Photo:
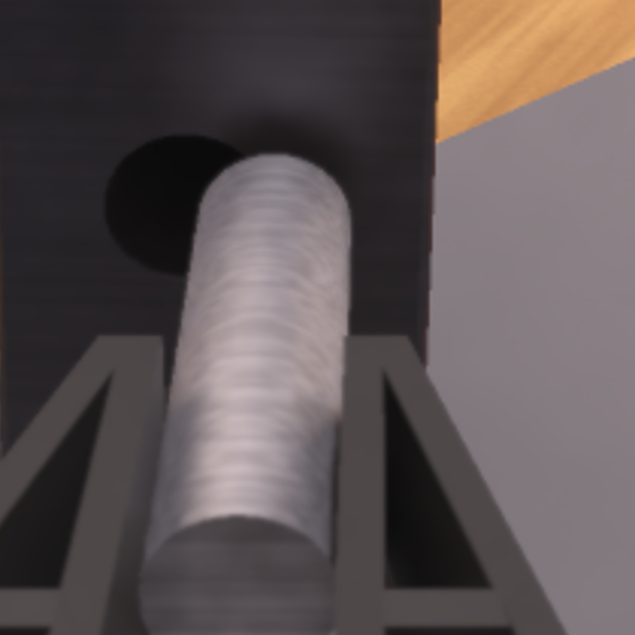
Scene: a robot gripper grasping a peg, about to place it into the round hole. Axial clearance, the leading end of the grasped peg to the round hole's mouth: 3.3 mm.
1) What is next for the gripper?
Shift the peg 6.1 mm left and 1.9 mm away from the camera. Then push it straight in.
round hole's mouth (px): (187, 208)
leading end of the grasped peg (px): (274, 222)
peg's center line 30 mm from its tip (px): (245, 538)
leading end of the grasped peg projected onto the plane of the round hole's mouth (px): (277, 195)
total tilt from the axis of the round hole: 0 degrees
